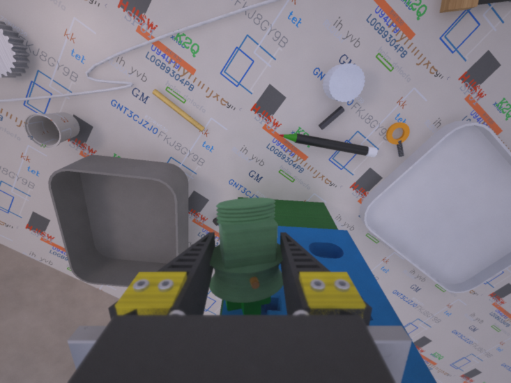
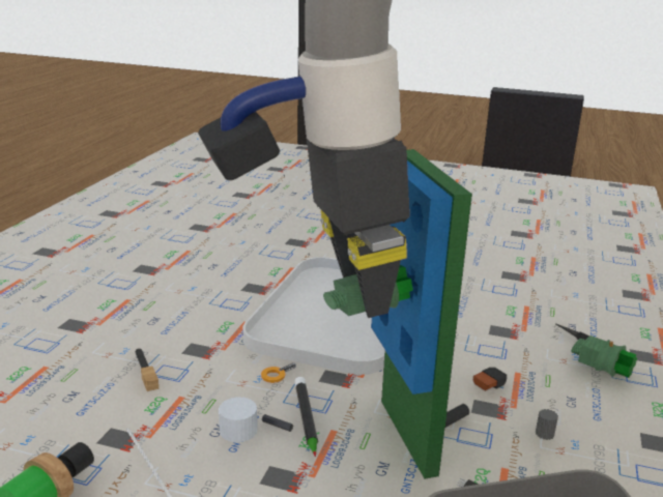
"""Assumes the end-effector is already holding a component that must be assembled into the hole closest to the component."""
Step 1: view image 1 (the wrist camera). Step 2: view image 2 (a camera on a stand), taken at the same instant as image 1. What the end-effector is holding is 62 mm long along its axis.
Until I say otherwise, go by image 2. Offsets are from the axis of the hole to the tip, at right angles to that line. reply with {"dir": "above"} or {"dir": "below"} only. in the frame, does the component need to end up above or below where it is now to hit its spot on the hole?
{"dir": "below"}

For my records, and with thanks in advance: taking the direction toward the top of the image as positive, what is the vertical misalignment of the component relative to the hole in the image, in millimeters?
+3 mm

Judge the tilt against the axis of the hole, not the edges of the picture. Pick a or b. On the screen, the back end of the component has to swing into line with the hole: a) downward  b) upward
b

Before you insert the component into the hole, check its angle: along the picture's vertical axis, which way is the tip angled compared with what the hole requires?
Up

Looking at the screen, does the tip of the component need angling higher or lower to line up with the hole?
Lower

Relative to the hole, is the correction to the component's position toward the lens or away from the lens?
Away from the lens

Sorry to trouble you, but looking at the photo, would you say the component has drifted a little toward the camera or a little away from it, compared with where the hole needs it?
toward

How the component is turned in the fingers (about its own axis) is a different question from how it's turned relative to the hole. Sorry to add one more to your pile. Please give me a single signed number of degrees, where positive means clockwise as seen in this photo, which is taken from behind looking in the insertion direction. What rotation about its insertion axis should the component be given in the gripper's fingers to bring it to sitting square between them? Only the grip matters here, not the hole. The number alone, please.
14

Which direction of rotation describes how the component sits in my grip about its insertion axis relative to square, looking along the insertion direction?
Counterclockwise

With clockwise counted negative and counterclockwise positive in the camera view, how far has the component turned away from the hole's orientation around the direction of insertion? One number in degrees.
+14°

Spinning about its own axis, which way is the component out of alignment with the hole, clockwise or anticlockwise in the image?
It's out anticlockwise.
